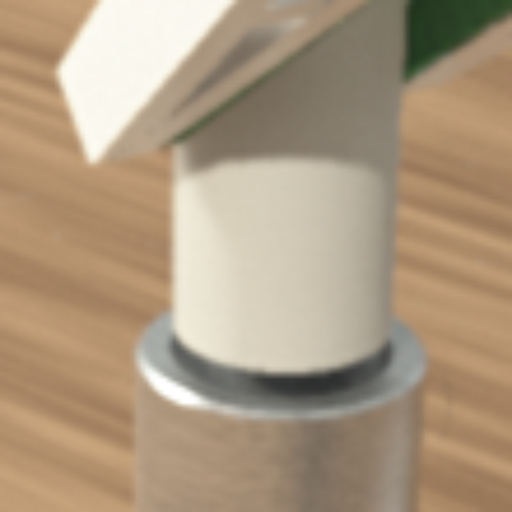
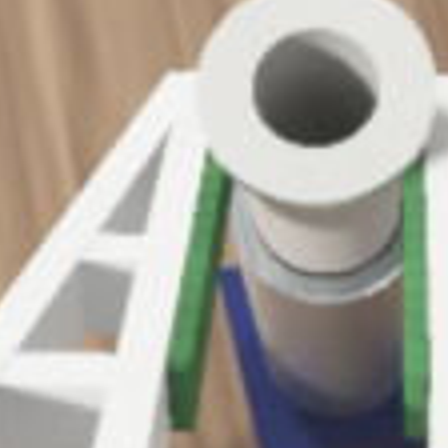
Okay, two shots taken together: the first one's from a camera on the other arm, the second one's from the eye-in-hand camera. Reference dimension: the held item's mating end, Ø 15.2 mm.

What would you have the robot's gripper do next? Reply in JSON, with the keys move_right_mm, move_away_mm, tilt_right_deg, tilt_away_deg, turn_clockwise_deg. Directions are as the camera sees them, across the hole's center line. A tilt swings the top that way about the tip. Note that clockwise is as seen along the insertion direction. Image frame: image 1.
{"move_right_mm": 0.0, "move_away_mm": 0.1, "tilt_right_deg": 0, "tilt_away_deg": 0, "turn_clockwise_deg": 0}
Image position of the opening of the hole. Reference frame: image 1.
[282, 347]
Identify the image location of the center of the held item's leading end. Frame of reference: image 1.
[283, 322]
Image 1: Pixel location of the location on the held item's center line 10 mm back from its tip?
[286, 190]
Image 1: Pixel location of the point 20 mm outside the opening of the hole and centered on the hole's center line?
[289, 78]
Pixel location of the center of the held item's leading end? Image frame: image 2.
[326, 200]
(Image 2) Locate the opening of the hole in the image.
[327, 205]
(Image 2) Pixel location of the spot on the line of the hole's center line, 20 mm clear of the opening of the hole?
[322, 138]
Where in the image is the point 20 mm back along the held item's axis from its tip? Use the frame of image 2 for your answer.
[320, 132]
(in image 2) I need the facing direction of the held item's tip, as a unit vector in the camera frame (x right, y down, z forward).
[0.02, 0.41, 0.91]
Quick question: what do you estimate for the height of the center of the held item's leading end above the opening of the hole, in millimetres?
2.0
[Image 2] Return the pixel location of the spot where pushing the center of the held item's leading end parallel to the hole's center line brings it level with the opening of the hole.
[326, 206]
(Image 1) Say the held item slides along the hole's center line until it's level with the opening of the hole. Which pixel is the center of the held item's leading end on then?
[282, 348]
